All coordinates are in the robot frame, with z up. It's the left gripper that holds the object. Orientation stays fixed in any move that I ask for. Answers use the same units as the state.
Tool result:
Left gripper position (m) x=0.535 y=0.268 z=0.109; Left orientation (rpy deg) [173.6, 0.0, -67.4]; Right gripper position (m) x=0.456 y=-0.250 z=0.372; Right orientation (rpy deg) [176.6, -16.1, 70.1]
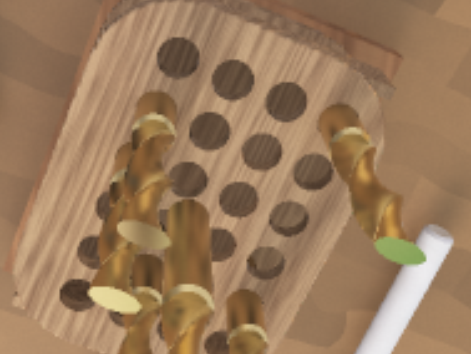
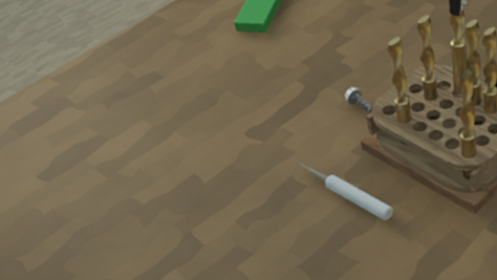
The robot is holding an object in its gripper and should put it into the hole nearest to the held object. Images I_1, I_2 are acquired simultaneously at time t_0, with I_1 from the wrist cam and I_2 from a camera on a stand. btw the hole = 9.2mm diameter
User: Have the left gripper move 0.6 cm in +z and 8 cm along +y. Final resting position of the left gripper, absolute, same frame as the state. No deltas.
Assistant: x=0.535 y=0.348 z=0.115

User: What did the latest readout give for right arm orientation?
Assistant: [176.6, -16.1, 70.1]
